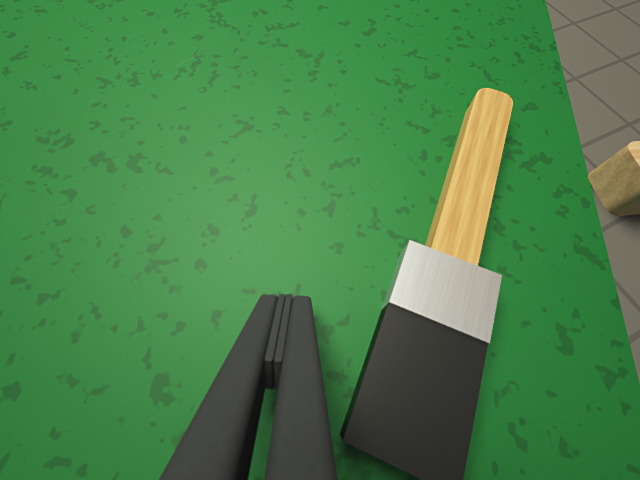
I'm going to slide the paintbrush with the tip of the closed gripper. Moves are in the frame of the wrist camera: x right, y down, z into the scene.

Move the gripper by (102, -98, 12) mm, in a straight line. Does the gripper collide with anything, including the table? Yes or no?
No
